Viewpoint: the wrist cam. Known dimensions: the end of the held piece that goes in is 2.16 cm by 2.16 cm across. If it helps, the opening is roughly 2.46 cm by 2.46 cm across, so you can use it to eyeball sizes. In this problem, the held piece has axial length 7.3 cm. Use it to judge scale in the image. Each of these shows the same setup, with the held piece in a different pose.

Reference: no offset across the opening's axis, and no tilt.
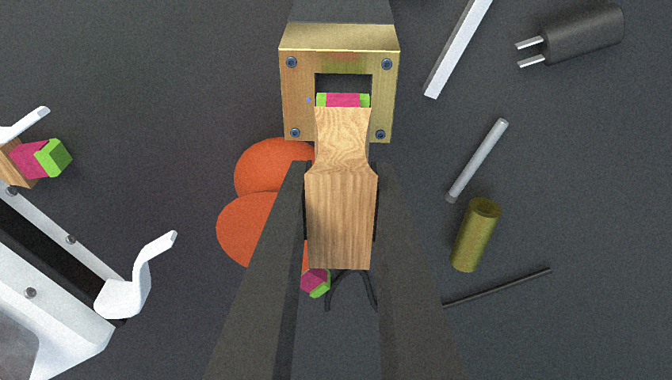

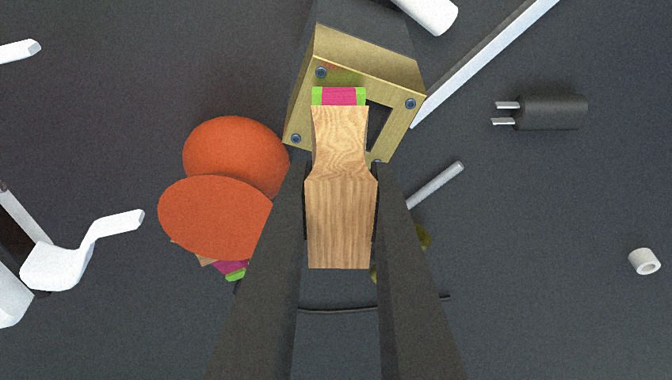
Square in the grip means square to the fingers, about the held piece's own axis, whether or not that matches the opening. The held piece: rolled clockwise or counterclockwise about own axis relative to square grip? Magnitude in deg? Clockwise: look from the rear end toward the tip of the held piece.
0°
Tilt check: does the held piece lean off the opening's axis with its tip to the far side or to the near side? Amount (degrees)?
near side, 1°
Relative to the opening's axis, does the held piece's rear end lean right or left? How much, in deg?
0°
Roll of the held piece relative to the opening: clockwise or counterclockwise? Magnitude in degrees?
counterclockwise, 20°
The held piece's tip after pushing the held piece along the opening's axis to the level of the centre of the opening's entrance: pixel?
[338, 103]

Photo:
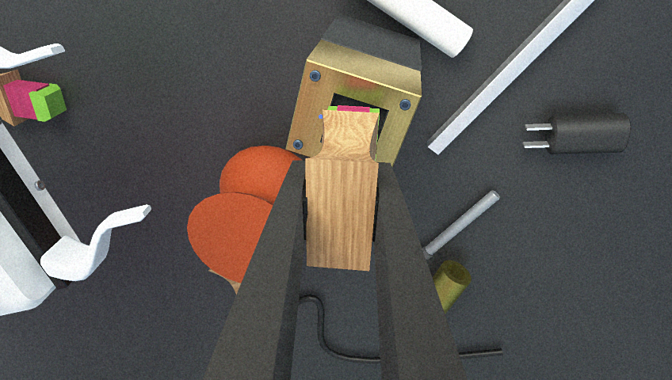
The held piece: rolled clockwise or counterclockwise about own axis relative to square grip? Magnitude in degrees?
clockwise, 1°
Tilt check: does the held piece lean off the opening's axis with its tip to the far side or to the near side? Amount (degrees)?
far side, 3°
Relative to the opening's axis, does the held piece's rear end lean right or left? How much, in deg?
right, 3°
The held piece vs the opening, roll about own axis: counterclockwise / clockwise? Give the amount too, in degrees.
counterclockwise, 14°
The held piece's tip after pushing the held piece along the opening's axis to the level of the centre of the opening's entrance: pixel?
[354, 122]

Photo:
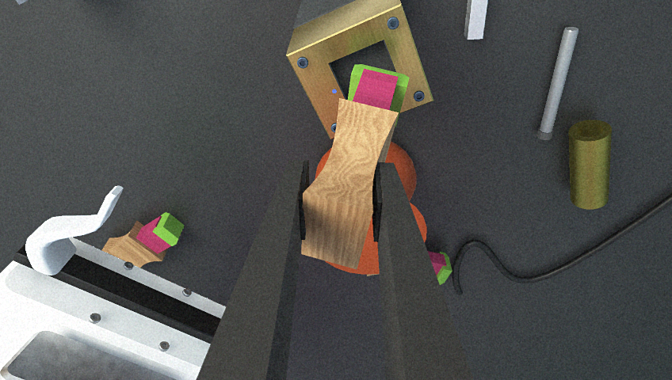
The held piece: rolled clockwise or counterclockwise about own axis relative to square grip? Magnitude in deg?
clockwise, 4°
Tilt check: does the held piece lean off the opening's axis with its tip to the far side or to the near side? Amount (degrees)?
near side, 14°
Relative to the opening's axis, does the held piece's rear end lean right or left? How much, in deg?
left, 16°
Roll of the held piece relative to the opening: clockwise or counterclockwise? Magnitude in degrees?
clockwise, 31°
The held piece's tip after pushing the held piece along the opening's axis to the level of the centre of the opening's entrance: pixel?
[377, 71]

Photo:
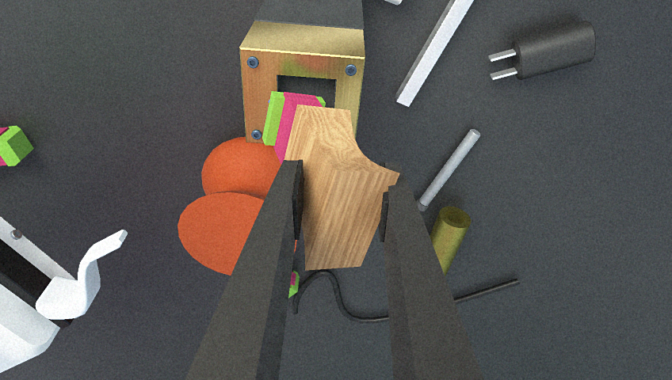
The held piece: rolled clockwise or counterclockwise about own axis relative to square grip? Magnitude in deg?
clockwise, 16°
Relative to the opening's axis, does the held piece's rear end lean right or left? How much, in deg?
right, 21°
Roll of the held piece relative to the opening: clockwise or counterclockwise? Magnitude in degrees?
clockwise, 12°
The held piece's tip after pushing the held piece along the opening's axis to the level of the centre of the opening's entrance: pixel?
[291, 103]

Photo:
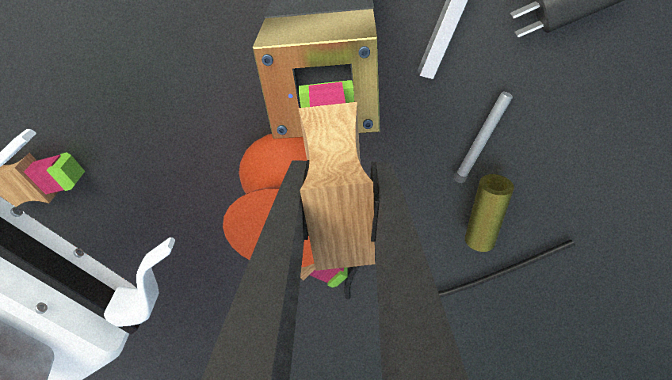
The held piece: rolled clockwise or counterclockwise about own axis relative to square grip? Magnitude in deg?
counterclockwise, 5°
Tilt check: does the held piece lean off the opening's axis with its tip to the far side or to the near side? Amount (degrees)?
near side, 3°
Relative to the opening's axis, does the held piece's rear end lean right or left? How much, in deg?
right, 6°
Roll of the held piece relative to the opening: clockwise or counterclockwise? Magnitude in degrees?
clockwise, 1°
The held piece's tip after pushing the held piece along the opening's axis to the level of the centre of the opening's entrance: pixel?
[328, 89]

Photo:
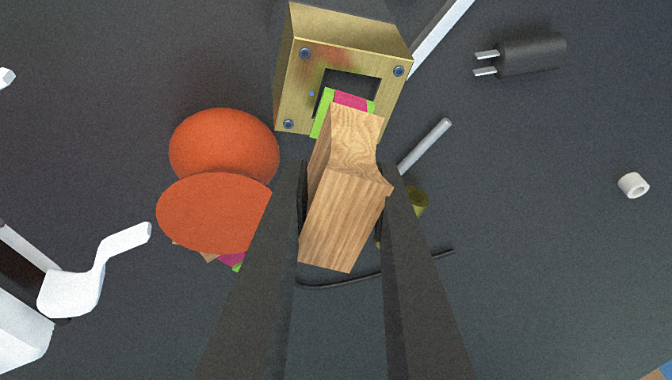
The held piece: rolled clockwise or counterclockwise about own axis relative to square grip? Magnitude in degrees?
clockwise, 17°
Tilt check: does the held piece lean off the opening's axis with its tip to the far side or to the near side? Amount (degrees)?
far side, 9°
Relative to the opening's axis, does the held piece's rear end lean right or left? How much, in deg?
left, 7°
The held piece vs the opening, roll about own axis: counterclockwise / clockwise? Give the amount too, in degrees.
clockwise, 3°
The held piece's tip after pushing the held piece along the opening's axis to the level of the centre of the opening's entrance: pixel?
[339, 104]
